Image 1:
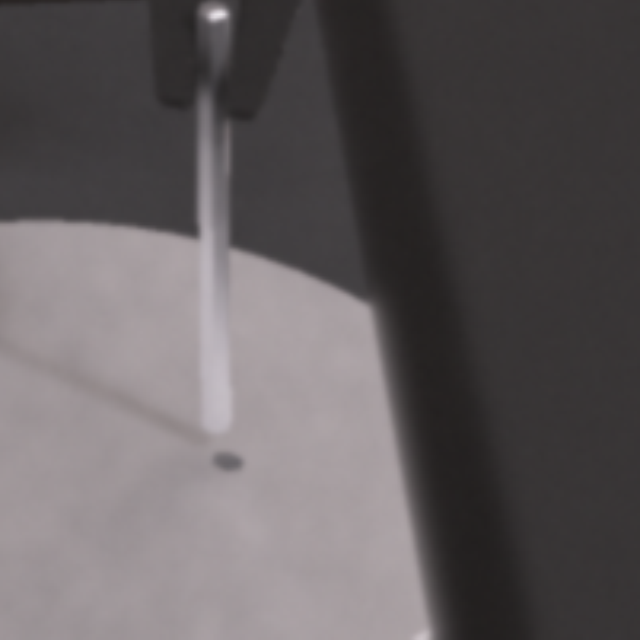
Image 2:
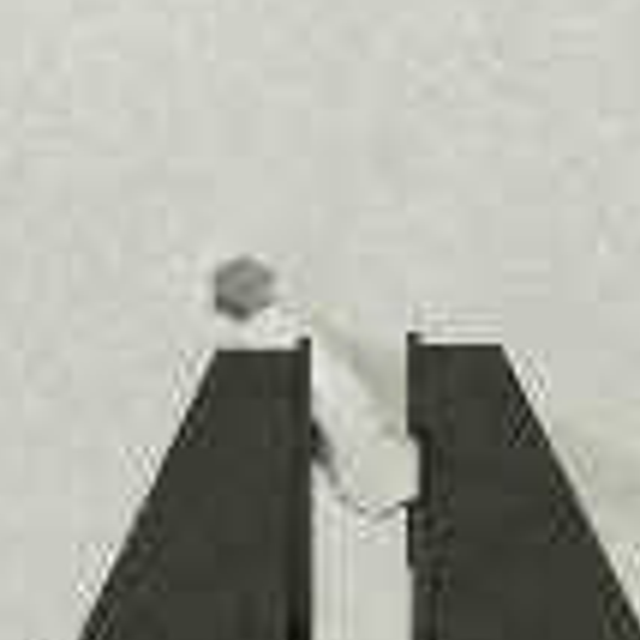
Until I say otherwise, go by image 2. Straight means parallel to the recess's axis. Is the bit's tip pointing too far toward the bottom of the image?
Yes
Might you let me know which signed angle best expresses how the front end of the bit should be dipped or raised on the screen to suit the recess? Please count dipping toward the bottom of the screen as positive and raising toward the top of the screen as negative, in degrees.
-8°
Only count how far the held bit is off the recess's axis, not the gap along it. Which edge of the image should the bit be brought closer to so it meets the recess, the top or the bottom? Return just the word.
top
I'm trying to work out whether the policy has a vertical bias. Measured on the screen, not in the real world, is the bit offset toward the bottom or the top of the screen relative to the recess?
Bottom
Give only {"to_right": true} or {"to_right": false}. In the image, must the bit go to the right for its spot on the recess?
{"to_right": false}
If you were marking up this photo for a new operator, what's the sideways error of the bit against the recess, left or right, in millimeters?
Right, 2 mm
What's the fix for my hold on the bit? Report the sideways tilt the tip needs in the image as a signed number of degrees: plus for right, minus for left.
6°
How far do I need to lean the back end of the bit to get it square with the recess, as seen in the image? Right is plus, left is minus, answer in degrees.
-6°
